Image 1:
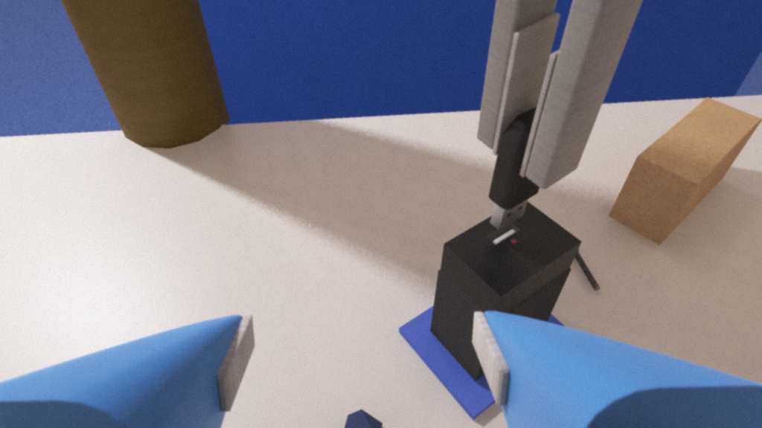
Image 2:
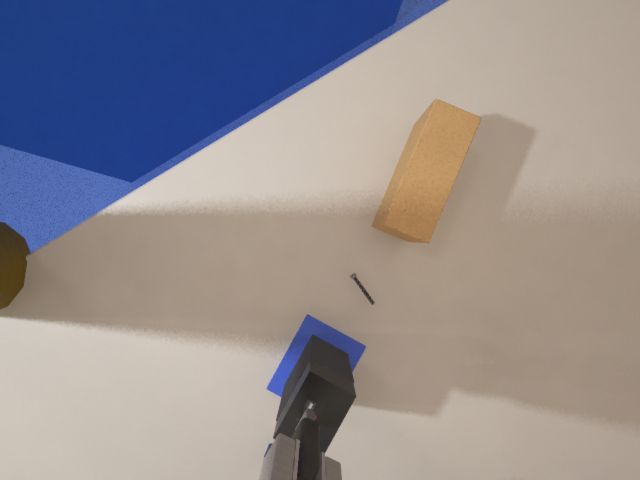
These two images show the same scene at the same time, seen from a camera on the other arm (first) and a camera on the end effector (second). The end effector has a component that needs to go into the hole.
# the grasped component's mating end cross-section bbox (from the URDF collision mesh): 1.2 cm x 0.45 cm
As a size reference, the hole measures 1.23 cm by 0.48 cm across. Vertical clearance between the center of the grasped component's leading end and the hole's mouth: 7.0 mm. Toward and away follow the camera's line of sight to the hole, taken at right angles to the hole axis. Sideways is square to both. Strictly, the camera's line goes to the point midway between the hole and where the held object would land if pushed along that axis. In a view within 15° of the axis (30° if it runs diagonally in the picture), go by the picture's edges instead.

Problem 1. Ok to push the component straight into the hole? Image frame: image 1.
Yes. It's lined up and straight, so guide it straight in.
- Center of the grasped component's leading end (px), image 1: [506, 219]
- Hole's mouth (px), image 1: [503, 233]
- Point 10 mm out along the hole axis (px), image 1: [508, 213]
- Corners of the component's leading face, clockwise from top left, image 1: [489, 222], [513, 208], [523, 215], [498, 230]
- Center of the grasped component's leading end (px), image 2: [305, 419]
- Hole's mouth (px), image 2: [306, 411]
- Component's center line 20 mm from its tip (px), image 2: [303, 447]
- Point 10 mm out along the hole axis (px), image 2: [305, 423]
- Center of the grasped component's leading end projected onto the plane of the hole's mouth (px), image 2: [306, 411]
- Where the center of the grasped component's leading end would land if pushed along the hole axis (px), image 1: [502, 233]
